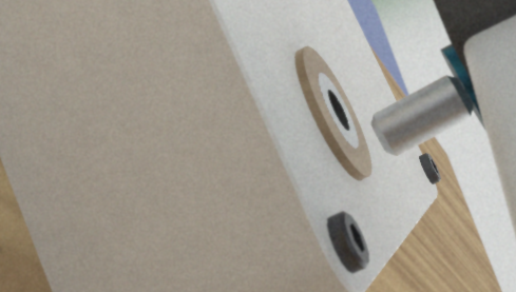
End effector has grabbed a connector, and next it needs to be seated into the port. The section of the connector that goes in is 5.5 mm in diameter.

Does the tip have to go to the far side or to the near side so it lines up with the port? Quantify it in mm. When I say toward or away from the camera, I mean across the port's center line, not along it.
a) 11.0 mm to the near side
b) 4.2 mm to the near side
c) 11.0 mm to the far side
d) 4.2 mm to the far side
c
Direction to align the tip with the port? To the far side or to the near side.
Far side
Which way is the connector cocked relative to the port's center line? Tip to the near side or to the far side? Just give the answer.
Near side
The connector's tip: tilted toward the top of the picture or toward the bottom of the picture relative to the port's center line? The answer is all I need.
Down
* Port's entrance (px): [338, 110]
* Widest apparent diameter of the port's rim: 46 px
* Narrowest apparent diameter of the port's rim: 9 px
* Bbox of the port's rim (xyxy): [327, 89, 349, 131]
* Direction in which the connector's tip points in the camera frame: [-0.86, 0.48, 0.14]
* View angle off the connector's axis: 86 deg
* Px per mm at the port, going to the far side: 1.6
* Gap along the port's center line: 5.2 mm
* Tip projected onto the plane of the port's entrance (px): [339, 156]
